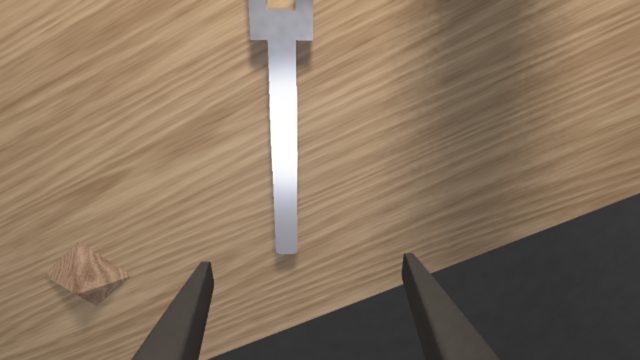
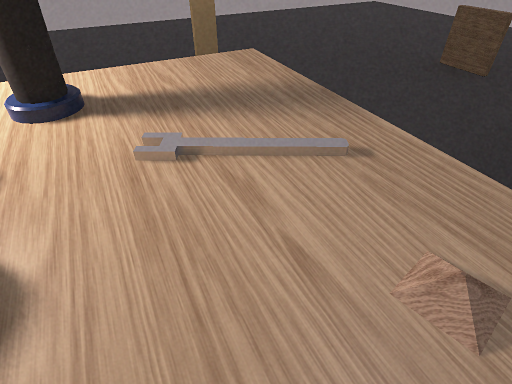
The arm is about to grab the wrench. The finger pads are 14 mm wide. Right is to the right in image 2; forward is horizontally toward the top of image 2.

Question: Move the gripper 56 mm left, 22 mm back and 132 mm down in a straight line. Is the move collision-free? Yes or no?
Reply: Yes
